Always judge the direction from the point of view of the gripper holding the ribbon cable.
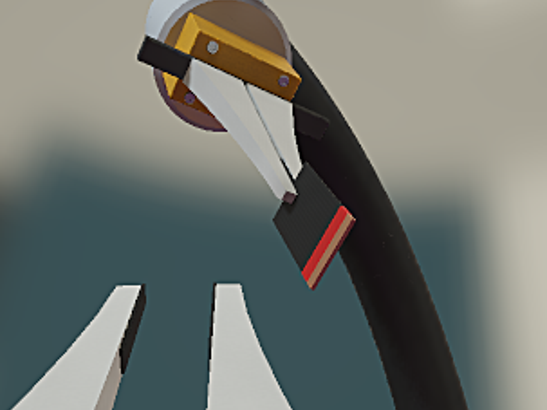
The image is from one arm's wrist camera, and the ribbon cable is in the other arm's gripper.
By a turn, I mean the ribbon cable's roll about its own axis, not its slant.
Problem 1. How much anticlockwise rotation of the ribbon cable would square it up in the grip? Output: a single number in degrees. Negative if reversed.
-3
